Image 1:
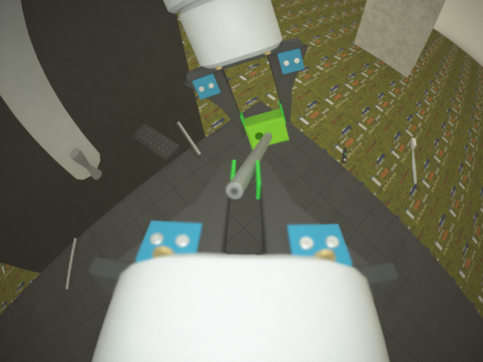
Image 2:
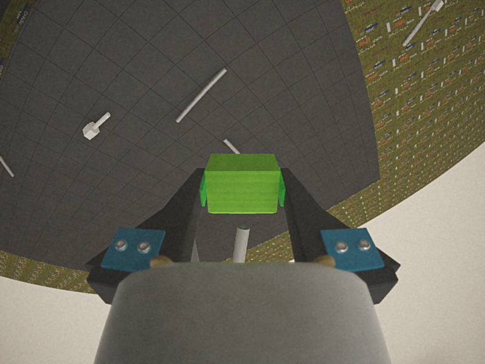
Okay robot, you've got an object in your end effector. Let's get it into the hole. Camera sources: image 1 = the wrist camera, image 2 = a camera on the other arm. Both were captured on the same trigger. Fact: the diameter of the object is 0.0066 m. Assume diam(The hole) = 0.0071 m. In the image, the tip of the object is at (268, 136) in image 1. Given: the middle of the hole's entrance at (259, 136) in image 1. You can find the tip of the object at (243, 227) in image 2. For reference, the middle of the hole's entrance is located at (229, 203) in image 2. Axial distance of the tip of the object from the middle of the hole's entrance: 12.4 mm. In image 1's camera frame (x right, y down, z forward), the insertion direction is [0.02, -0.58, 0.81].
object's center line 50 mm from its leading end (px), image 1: (256, 154)
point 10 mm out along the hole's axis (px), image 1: (259, 141)
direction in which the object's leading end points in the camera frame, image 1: [0.23, -0.38, 0.89]
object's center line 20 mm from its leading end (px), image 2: (238, 259)
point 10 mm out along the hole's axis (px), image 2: (229, 219)
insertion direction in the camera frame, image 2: [0.00, -0.89, -0.45]
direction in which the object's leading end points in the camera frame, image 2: [0.13, -0.97, -0.20]
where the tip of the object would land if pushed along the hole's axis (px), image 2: (243, 207)
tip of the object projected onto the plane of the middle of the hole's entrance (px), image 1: (266, 130)
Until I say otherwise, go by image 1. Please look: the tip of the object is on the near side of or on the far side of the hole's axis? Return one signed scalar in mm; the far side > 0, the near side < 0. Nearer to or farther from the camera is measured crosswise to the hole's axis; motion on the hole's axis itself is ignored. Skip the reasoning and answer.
-5
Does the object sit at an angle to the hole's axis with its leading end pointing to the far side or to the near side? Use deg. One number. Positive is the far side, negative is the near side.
+14
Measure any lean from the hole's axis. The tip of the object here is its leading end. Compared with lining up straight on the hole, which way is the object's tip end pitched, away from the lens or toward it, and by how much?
Away from the lens, 14°
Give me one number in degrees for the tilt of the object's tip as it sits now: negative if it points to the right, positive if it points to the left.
-10°
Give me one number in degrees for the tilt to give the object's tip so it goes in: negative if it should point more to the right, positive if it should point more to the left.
+10°
